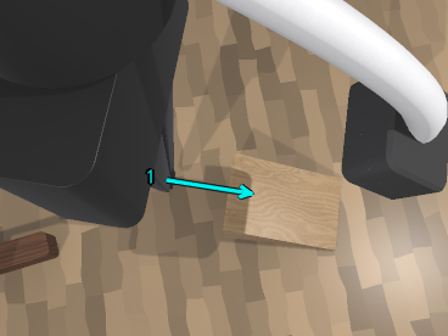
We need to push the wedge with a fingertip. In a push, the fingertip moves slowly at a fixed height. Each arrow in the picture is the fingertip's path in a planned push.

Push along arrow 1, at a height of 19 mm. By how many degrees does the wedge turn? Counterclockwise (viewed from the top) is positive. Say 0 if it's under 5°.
0
